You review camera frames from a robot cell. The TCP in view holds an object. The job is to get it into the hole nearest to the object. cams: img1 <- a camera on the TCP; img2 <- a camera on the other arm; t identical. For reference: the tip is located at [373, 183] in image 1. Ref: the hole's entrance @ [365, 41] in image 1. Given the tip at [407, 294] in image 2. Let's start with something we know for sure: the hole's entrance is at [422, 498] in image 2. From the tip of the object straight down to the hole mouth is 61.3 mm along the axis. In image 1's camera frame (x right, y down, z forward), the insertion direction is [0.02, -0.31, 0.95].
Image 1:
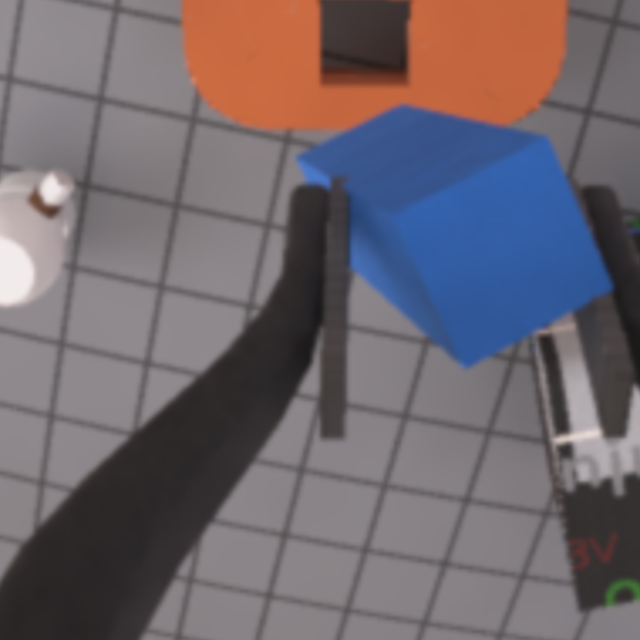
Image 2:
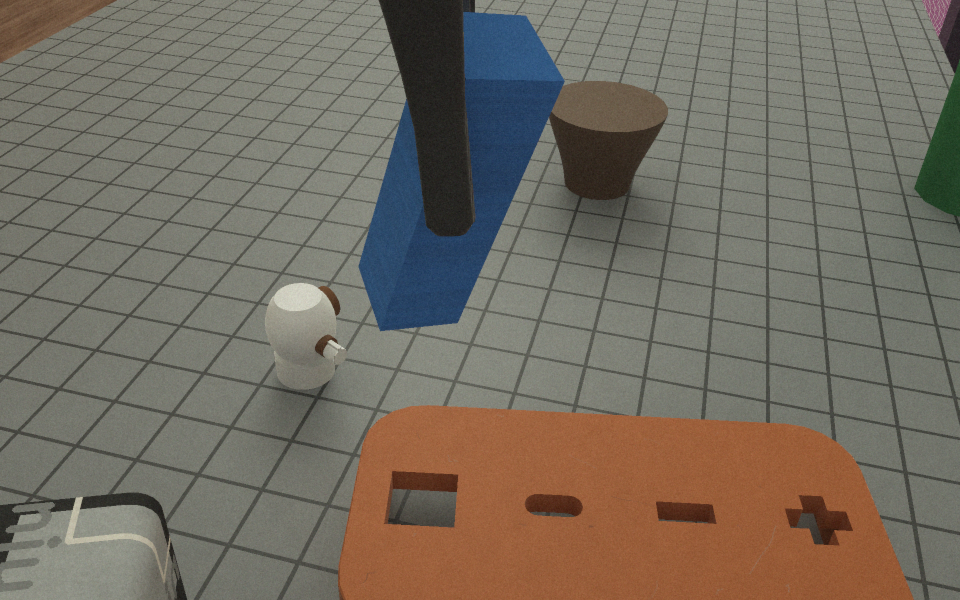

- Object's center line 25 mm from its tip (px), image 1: [418, 207]
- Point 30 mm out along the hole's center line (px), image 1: [365, 93]
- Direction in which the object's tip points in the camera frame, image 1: [-0.18, -0.05, 0.98]
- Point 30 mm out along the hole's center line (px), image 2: [421, 407]
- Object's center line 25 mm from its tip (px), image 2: [439, 205]
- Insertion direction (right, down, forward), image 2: [-0.03, 0.80, 0.60]
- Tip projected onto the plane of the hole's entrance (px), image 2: [411, 501]
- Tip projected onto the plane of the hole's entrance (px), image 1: [371, 55]
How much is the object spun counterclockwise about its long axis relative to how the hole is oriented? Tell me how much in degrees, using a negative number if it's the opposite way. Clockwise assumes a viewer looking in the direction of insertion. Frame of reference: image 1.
24
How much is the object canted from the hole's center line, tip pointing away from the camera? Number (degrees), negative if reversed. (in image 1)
15
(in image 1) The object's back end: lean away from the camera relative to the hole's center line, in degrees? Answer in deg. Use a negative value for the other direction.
-15
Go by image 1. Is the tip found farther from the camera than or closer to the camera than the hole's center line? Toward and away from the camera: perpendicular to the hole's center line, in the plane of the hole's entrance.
Farther
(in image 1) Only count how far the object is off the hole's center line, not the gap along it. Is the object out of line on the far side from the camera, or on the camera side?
On the far side from the camera, 3 mm.
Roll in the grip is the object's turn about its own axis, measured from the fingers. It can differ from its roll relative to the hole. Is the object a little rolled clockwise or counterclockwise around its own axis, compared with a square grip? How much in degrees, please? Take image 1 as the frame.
26° counterclockwise
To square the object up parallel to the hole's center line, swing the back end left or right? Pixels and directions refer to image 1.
Left
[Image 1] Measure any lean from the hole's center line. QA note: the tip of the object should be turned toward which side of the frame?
Right
